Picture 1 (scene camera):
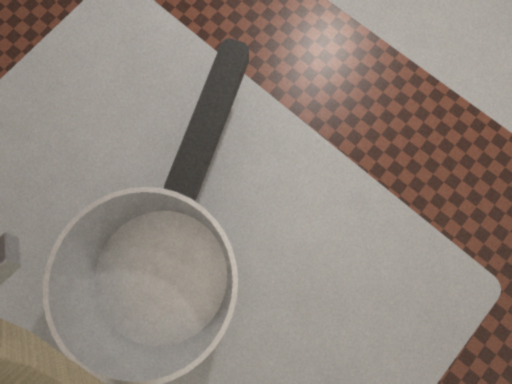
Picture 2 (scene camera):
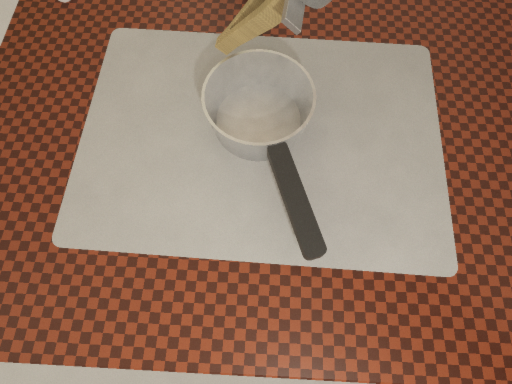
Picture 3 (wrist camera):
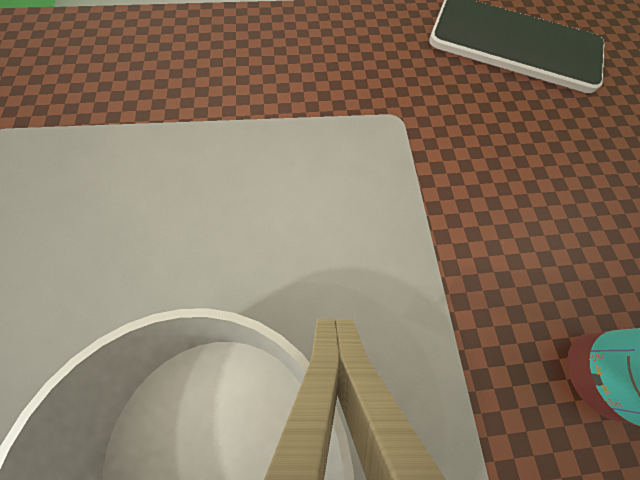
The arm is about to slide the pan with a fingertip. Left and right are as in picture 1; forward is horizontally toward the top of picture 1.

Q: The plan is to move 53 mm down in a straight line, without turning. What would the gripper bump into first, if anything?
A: The pan
